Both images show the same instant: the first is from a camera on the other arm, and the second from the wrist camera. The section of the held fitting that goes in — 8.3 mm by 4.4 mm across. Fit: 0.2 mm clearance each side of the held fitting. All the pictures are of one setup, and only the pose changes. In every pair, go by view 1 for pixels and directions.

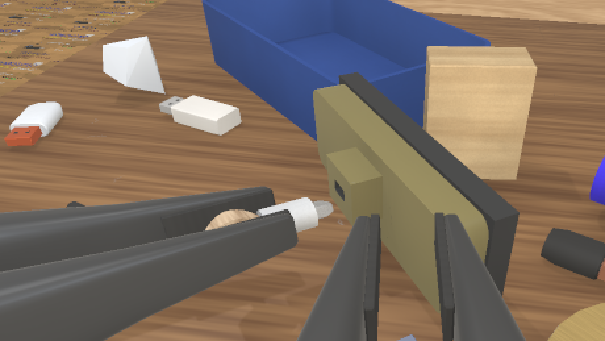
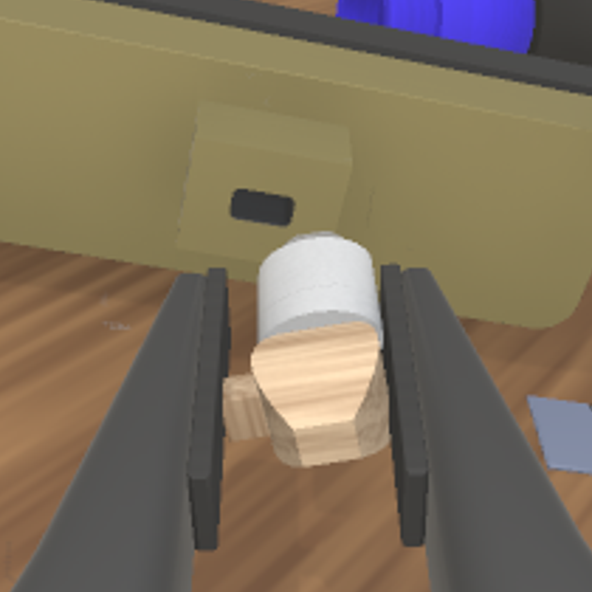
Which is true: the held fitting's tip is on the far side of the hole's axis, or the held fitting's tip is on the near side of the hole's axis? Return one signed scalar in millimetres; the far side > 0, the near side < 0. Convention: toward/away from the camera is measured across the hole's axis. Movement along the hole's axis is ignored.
-5.7
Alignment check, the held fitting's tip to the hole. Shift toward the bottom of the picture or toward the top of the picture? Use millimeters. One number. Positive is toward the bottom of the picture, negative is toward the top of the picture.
-4.5
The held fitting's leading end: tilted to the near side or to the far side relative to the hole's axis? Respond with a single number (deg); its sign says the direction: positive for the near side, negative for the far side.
-1
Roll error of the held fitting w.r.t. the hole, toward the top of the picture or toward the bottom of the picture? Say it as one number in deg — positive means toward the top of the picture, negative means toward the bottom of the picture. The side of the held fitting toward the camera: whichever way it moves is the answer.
22
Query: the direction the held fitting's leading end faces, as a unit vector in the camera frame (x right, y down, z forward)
[0.87, -0.29, 0.39]
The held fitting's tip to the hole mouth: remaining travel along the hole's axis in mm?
6.6 mm

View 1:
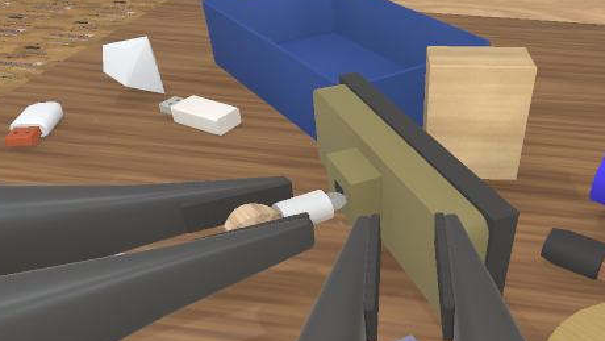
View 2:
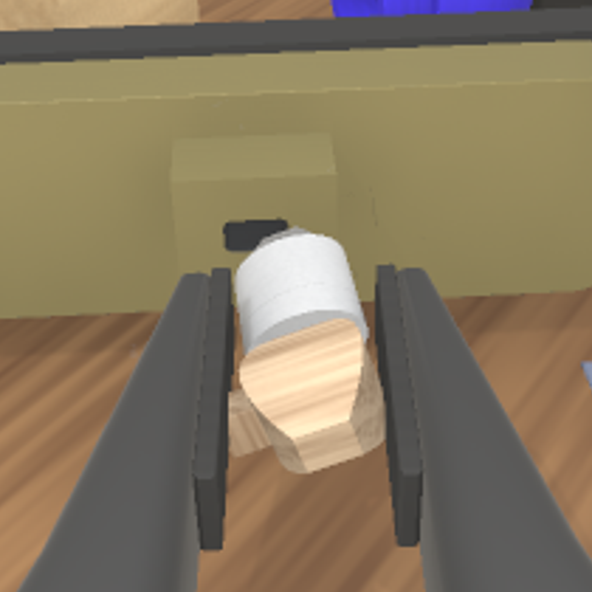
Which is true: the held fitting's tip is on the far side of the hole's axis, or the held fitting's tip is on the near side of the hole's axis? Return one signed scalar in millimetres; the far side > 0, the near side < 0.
-2.5
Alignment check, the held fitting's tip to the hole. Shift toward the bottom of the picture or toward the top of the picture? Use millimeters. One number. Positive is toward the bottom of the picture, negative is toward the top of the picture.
-2.8
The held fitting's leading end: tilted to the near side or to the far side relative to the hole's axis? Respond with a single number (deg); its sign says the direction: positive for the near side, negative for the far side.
-3
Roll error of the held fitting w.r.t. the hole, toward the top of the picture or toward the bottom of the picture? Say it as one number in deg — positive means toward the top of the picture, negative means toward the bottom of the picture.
17
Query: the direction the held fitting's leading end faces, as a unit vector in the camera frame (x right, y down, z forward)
[0.84, -0.34, 0.43]
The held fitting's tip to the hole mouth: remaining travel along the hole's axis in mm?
0.4 mm

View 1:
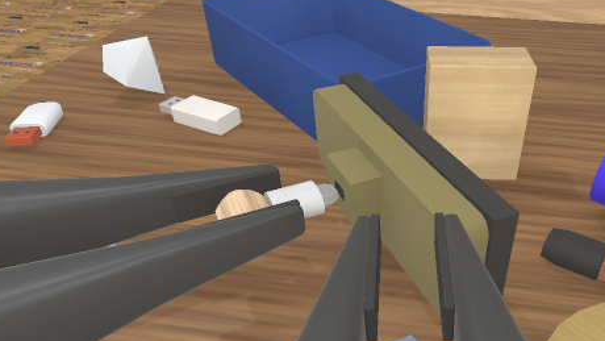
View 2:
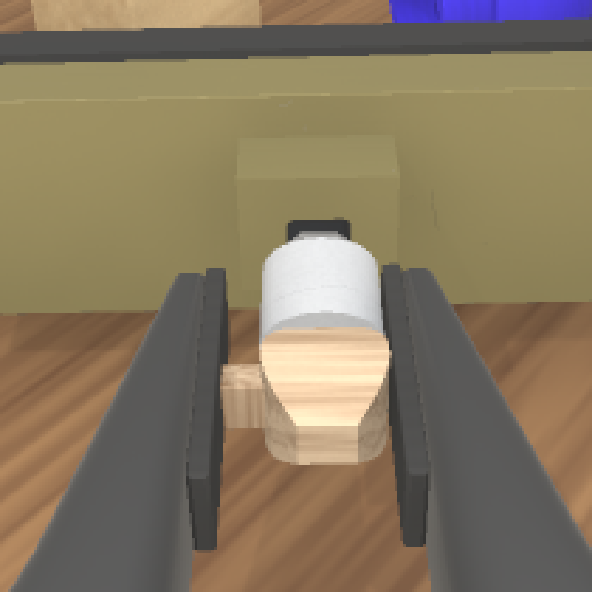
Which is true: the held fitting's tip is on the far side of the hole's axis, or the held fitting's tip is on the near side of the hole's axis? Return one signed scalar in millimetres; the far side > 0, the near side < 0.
0.0
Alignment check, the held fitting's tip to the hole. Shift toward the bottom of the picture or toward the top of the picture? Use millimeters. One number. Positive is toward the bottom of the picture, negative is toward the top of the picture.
0.0
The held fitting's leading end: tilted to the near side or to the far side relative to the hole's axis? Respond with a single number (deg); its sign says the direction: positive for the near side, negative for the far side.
0
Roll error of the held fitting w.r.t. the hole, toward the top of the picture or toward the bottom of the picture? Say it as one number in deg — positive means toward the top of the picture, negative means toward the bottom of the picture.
0
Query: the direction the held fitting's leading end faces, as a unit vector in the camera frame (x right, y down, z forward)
[0.88, -0.29, 0.38]
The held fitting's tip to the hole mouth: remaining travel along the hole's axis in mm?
1.5 mm

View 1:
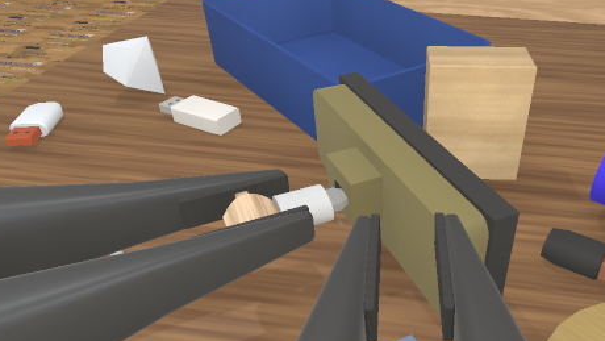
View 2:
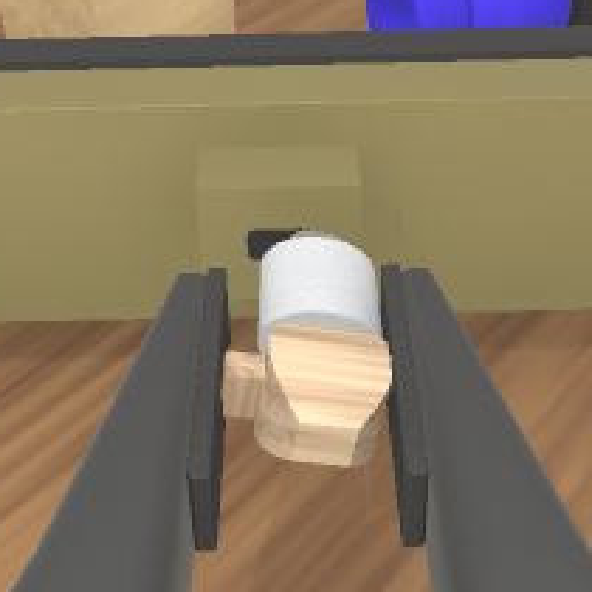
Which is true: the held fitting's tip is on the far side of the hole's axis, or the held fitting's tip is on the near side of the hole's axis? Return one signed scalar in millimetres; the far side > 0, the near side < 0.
-4.5
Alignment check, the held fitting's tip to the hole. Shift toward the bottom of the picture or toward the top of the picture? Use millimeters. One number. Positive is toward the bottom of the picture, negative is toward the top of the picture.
-2.6
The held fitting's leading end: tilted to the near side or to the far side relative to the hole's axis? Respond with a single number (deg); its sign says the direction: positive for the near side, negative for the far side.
0
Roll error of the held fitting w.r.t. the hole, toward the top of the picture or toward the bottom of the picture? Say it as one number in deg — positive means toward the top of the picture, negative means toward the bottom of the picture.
-10
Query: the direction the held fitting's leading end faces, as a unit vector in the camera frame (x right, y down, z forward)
[0.88, -0.29, 0.38]
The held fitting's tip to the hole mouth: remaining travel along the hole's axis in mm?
0.2 mm
